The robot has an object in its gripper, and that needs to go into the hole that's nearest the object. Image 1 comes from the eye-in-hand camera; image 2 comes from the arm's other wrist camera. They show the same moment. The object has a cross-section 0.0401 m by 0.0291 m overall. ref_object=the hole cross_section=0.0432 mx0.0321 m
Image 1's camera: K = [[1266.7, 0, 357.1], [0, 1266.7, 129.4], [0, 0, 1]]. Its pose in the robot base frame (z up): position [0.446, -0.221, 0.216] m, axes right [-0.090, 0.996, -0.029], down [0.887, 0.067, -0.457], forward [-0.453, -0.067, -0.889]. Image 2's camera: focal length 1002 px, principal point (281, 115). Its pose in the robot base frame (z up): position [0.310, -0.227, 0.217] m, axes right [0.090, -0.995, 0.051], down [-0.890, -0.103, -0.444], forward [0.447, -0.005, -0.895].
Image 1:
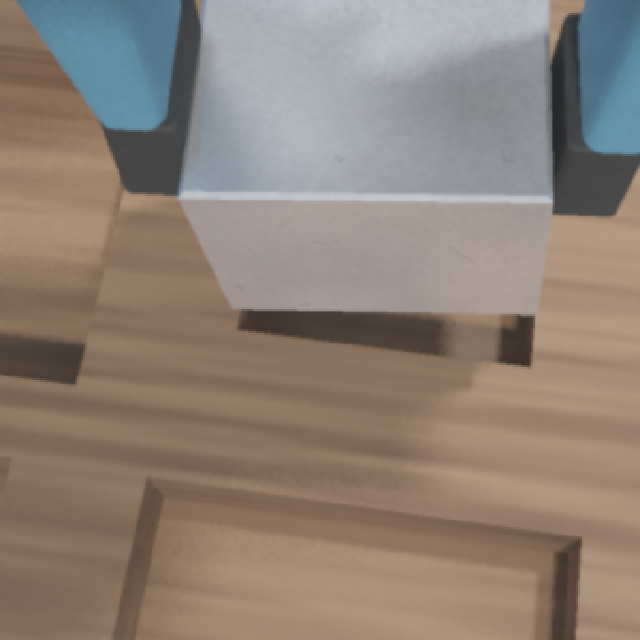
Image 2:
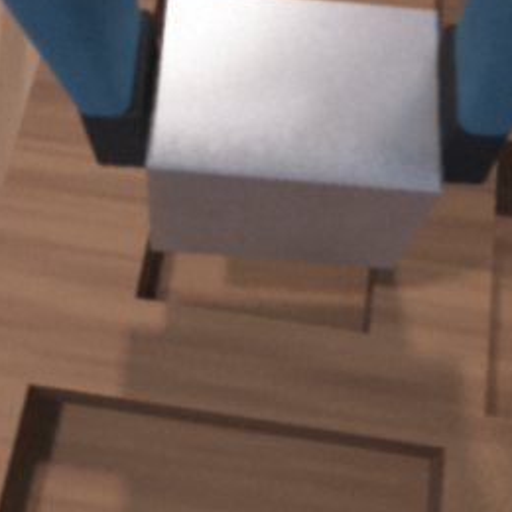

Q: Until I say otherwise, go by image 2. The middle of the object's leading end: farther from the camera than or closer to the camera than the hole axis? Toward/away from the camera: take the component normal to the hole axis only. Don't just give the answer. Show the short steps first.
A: Image 2: leading end at (275, 180), hole at (264, 233)
Image 1: leading end at (387, 212), hole at (396, 246)
Let g be the gap along the axis, d the offset away from image 2's camera, and s the offset to the right in image 2
s ≈ 0.9 mm
In image 2 it looks 9.3 mm out along the axis: 0.34 g + 0.94 d - 0.01 s = 9.3
In image 1 it looks 4.7 mm out along the axis: 0.37 g - 0.92 d + 0.08 s = 4.7
Solving: g = 19.5 mm, d = 2.8 mm
Final answer: farther

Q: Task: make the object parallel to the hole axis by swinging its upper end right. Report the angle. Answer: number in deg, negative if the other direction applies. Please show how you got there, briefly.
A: Leading end at (275, 180)
30 mm back along its center line: (295, 102)
If it were straight, that would be at (285, 100)
The difference has a component of 10.4 px right
At about 6.85 px/mm, that's 10.4 / 6.85 = 1.5 mm
Its upper end leans asin(1.5 / 30) = 3° that way, so its leading end points left
Final answer: -3

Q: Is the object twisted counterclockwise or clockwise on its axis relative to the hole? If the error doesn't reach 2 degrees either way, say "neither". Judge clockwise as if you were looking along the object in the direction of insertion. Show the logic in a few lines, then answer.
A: Across its leading end, its midline runs from (163, 170) to (387, 189)
Matched to the hole, that would run from (164, 161) to (386, 198)
So it's rolled about 5° counterclockwise
Final answer: counterclockwise
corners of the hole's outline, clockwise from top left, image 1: (273, 136), (547, 168), (530, 367), (236, 330)
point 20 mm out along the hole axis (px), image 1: (396, 192)
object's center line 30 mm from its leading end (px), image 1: (372, 106)
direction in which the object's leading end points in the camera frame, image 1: [0.08, 0.46, 0.88]
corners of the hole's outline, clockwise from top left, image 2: (168, 140), (385, 173), (369, 334), (134, 298)
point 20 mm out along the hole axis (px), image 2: (269, 193)
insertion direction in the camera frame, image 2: [-0.05, 0.44, 0.89]
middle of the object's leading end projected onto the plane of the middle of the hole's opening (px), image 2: (271, 219)
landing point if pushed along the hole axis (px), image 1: (388, 264)
